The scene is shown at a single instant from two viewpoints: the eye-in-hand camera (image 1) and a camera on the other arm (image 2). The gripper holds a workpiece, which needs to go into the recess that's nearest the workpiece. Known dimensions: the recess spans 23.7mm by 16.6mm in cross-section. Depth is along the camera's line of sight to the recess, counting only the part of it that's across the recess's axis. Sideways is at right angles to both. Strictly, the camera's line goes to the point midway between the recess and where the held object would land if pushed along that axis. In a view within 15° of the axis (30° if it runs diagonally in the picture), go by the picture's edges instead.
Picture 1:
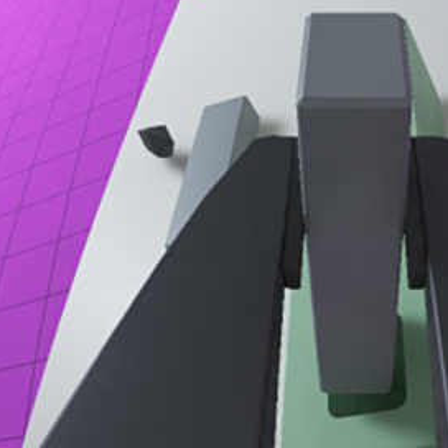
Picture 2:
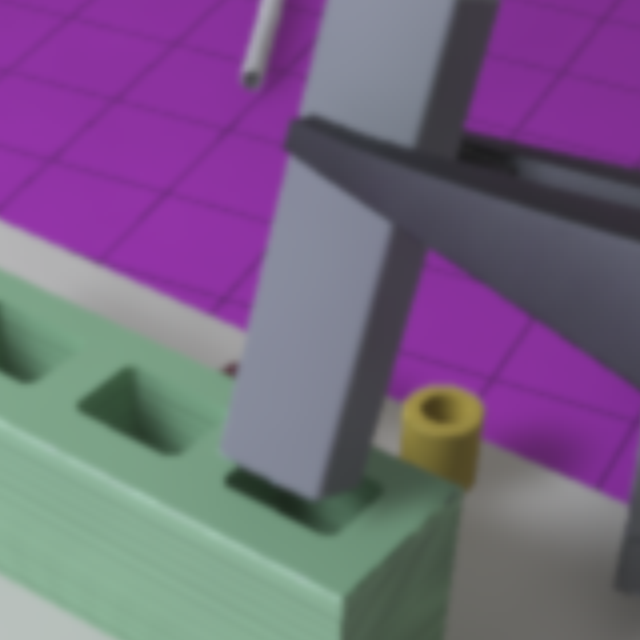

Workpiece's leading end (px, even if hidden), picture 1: (354, 351)
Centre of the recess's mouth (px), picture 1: (365, 364)
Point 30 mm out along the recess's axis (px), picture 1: (302, 290)
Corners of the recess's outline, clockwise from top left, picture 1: (329, 325), (401, 310), (407, 407), (327, 420)
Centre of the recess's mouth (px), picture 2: (303, 485)
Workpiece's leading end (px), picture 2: (288, 472)
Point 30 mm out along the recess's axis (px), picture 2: (310, 331)
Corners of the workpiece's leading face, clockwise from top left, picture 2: (221, 456), (262, 444), (354, 488), (315, 502)
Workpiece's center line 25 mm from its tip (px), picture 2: (327, 326)
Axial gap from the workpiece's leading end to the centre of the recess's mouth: 2 mm
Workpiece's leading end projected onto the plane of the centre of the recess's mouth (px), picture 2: (287, 484)
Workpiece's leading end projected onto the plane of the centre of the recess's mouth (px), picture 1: (359, 356)
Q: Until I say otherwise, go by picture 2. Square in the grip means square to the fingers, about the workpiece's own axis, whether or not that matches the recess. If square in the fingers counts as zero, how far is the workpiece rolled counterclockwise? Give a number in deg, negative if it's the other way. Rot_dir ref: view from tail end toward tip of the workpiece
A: 0
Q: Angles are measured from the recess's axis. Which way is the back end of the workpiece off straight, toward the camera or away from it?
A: Away from the camera, by 18°.
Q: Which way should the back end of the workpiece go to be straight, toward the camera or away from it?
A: Toward the camera, by 18°.
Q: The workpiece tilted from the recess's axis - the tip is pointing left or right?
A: Left
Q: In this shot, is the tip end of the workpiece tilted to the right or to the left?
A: It's tilted to the left.
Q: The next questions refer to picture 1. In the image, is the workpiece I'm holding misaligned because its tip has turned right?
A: No
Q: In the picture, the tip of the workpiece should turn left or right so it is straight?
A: right
